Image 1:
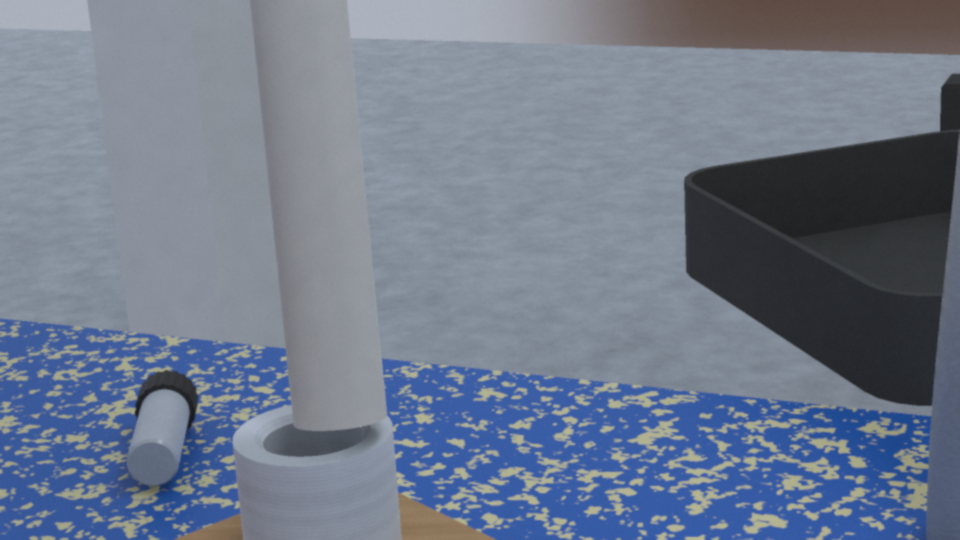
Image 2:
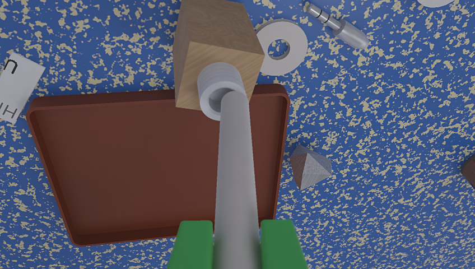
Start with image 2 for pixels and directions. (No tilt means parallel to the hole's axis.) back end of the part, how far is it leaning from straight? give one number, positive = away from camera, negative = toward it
-10°

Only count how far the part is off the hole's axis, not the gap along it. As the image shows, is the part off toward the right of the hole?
Yes

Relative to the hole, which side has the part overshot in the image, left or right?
Right

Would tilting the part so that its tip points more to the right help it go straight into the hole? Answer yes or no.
no

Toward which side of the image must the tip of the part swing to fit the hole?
Left

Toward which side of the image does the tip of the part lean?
Right
